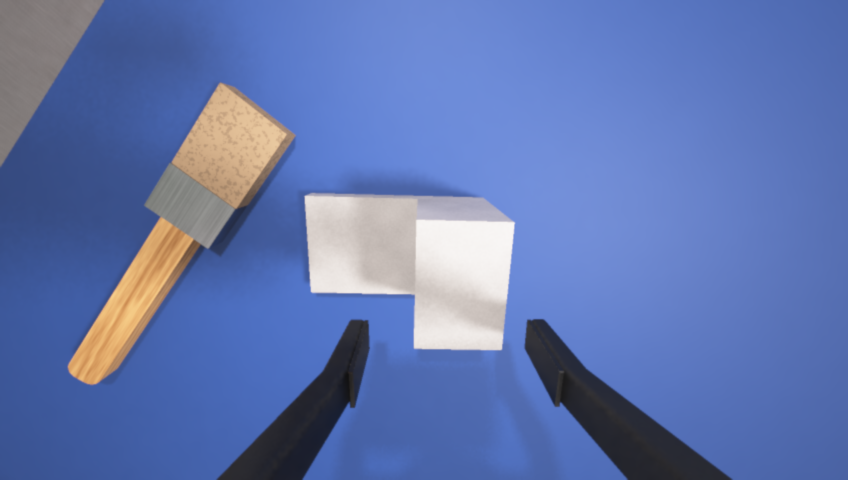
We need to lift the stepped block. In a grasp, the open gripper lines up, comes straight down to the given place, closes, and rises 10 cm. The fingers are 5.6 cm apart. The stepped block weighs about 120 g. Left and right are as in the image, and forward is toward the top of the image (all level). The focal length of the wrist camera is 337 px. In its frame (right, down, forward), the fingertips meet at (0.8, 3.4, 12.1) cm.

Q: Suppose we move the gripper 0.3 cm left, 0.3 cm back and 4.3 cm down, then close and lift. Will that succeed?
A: Yes

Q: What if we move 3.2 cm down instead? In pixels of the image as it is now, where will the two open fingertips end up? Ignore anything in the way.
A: (379, 296) and (504, 296)

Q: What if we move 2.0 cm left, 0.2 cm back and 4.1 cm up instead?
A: (260, 433) and (493, 431)
